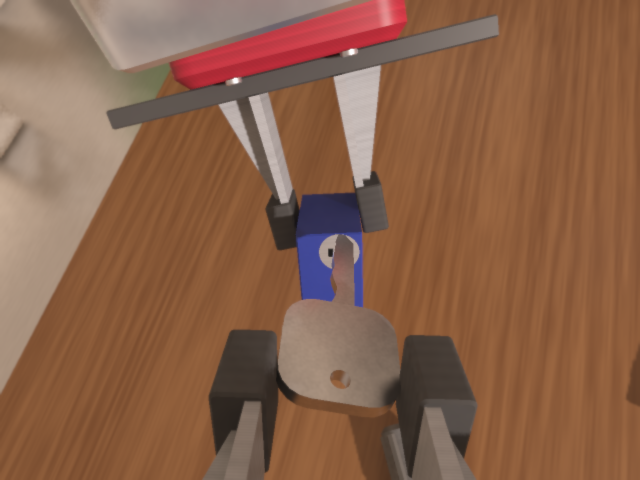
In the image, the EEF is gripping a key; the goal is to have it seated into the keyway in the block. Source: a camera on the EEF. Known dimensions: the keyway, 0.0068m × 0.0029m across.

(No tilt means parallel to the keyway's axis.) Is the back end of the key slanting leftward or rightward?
It slants leftward.

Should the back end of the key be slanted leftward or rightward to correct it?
It should be slanted rightward.

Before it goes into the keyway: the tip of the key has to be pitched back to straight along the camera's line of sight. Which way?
Away from the lens

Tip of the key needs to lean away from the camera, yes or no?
Yes

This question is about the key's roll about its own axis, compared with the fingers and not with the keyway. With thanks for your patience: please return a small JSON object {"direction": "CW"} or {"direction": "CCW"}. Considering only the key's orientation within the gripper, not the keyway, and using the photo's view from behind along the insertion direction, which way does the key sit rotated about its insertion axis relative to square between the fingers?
{"direction": "CW"}

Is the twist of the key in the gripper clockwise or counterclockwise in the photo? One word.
clockwise

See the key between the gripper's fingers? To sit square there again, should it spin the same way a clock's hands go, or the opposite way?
It should spin the opposite way to a clock's hands, by 11°.

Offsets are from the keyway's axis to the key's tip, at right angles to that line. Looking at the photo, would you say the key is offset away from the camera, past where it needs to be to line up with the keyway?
No

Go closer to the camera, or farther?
Farther.

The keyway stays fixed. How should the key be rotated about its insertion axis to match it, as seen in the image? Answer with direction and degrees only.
counterclockwise 15 degrees

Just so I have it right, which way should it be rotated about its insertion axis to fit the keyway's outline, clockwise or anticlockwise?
Anticlockwise

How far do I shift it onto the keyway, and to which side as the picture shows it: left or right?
1 mm to the left

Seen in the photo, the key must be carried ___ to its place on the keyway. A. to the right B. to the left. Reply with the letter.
B

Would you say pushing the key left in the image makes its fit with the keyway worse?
No
